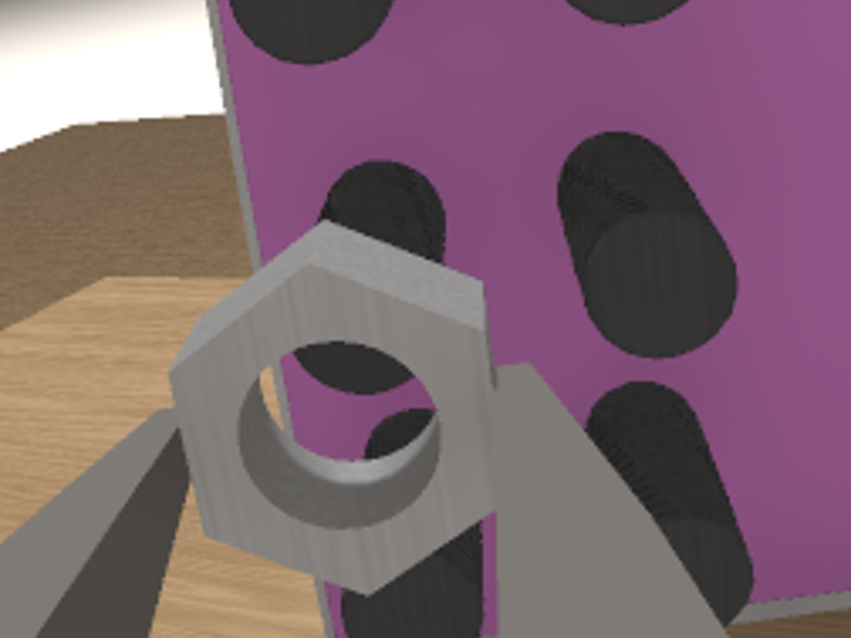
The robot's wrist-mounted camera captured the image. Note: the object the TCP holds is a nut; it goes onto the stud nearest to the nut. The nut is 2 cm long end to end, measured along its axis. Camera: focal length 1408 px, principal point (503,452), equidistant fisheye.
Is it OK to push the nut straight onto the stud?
Yes. It's lined up and straight, so slide it straight on.
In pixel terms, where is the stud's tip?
(361,324)
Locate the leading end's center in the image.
(351,377)
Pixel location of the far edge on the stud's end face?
(347,390)
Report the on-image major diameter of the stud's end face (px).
146
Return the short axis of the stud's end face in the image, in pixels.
137
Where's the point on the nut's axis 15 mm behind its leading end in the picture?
(342,420)
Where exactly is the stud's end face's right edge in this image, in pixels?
(432,339)
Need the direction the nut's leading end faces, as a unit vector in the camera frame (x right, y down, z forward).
[-0.03, -0.41, 0.91]
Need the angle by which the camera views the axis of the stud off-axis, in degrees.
19.2
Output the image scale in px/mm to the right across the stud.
6.7
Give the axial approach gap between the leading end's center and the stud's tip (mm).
21.3
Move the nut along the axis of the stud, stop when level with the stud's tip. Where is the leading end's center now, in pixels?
(361,326)
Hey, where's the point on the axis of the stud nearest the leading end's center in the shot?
(350,375)
